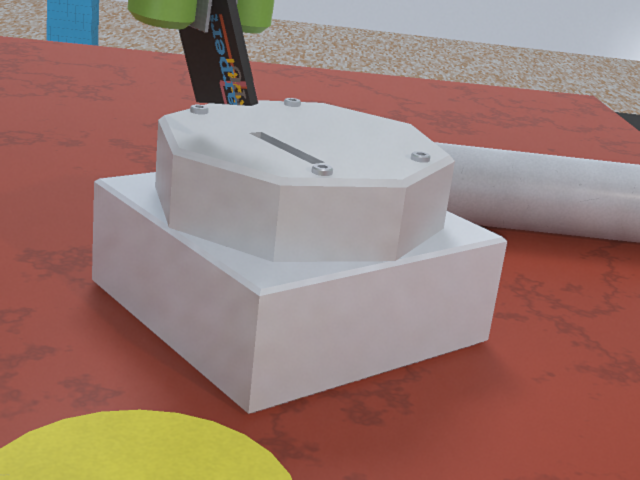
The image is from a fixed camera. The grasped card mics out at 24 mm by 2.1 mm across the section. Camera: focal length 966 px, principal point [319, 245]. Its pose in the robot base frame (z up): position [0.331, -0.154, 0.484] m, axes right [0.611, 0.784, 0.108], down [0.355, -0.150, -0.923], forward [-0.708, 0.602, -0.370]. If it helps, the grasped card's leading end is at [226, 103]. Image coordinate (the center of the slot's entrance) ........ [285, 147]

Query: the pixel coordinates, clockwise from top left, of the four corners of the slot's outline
[248, 132], [261, 131], [325, 162], [312, 164]
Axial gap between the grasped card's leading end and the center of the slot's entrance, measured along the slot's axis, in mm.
9.5 mm
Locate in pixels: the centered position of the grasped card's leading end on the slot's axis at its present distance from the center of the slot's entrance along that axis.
[289, 107]
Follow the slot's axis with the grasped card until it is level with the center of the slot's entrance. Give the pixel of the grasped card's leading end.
[223, 143]
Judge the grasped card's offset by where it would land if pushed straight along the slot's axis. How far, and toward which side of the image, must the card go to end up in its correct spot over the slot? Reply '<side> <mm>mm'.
right 14.6mm
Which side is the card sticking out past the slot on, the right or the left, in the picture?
left
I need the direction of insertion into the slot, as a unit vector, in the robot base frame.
[0.00, 0.00, -1.00]
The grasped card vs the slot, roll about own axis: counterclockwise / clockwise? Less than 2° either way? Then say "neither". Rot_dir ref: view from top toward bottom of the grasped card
neither
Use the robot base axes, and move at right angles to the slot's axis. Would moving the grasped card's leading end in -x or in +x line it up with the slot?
+x
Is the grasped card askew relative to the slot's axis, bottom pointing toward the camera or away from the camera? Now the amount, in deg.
toward, 3°
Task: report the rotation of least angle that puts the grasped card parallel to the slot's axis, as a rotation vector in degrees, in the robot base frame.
[-12, 13, 0]
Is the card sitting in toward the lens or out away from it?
in
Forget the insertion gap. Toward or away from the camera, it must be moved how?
Away from the camera
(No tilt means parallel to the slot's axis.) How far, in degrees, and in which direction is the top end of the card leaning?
17° to the left
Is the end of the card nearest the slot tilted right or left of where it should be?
right
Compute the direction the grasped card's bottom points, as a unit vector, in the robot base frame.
[0.22, 0.21, -0.95]
